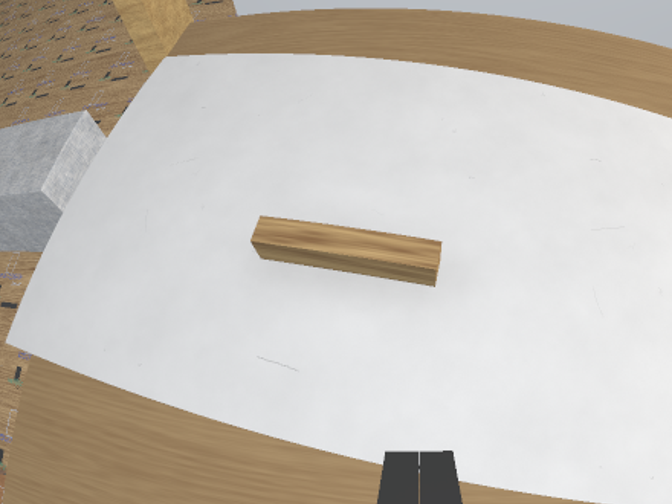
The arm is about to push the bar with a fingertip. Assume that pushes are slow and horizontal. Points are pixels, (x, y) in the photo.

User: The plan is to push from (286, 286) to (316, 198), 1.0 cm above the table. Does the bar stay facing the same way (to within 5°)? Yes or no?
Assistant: No
